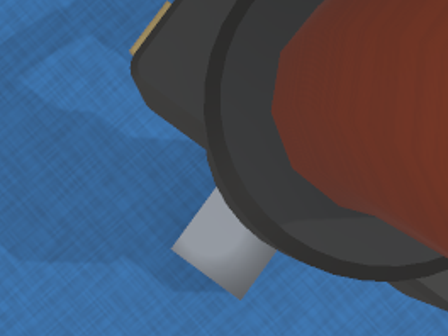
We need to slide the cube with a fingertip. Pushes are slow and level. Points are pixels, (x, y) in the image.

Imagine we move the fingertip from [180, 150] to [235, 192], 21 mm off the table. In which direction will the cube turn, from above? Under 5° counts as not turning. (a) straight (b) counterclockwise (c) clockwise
c
